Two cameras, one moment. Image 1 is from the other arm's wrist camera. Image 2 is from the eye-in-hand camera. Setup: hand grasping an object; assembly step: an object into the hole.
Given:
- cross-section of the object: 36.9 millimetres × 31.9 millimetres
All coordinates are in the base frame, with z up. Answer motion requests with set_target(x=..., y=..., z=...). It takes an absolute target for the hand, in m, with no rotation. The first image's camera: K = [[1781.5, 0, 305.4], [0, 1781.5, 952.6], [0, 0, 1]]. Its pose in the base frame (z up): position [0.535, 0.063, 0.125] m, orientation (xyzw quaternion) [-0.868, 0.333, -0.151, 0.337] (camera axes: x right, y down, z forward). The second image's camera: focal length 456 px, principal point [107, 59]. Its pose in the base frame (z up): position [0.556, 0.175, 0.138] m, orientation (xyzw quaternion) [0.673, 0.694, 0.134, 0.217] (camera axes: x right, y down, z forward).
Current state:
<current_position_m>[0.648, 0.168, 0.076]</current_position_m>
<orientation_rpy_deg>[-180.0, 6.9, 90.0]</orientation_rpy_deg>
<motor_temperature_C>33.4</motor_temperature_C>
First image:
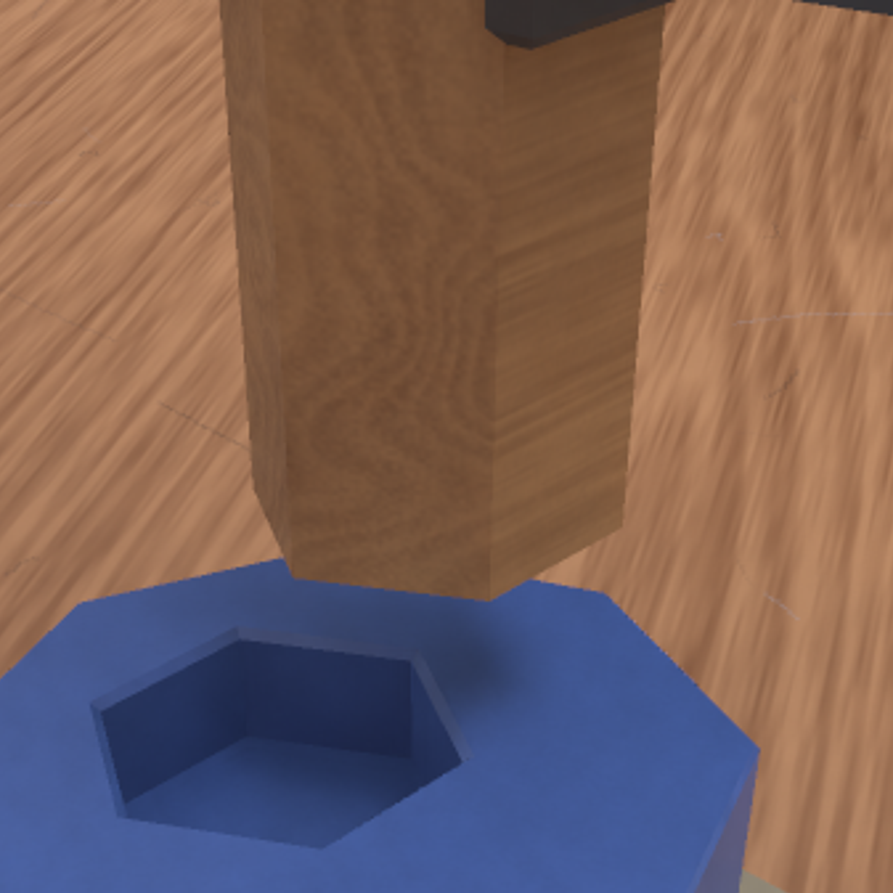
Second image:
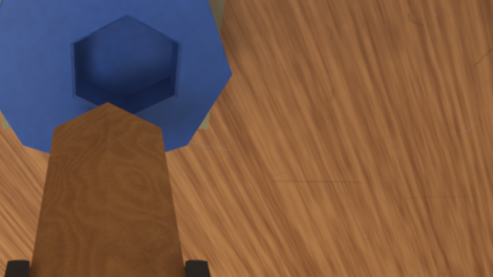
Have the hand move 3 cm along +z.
set_target(x=0.648, y=0.168, z=0.106)
